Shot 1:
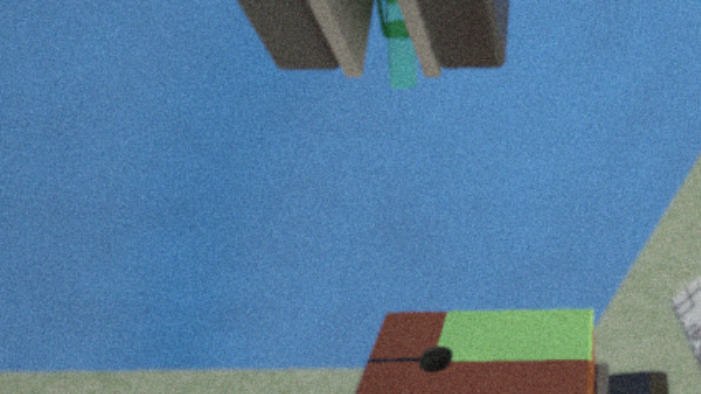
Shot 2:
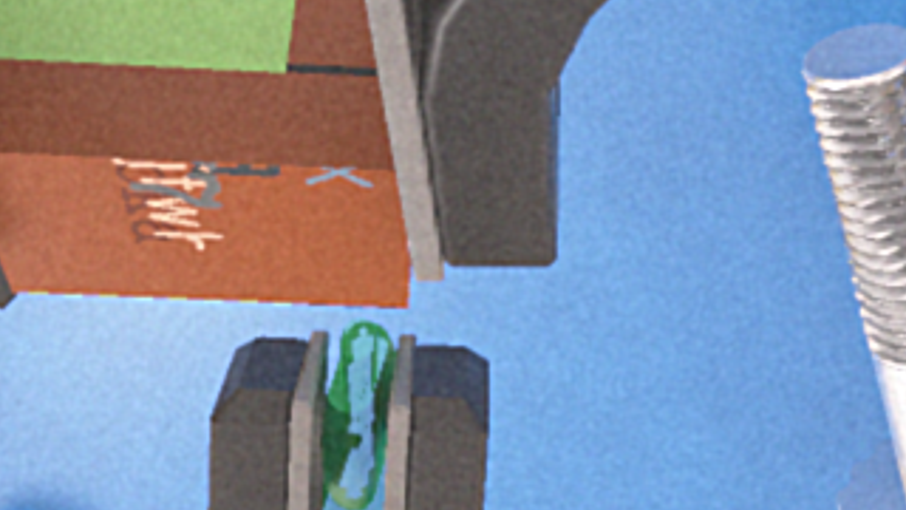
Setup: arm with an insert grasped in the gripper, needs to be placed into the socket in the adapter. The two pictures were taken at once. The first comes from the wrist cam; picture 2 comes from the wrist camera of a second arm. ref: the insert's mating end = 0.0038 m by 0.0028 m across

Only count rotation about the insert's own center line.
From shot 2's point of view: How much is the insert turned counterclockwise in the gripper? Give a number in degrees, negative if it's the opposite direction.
-12

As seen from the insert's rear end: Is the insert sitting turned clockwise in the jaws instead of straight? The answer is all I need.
No
